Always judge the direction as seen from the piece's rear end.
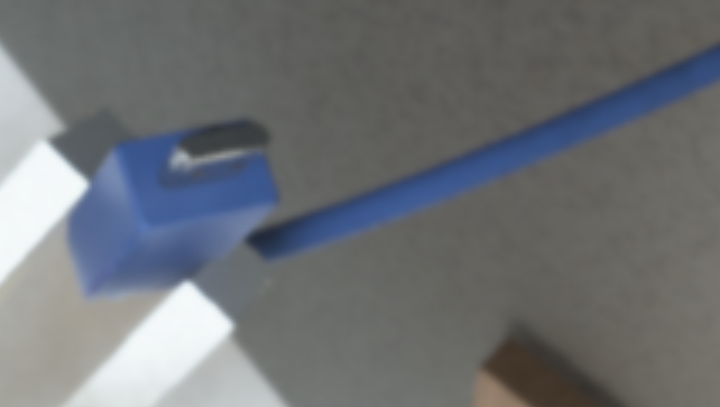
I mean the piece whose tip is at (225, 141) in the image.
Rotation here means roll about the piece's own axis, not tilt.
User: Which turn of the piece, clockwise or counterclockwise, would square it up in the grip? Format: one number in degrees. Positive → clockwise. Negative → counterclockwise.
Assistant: 31

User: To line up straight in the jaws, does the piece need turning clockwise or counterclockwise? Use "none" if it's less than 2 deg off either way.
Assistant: clockwise

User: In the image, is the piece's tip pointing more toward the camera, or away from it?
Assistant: toward
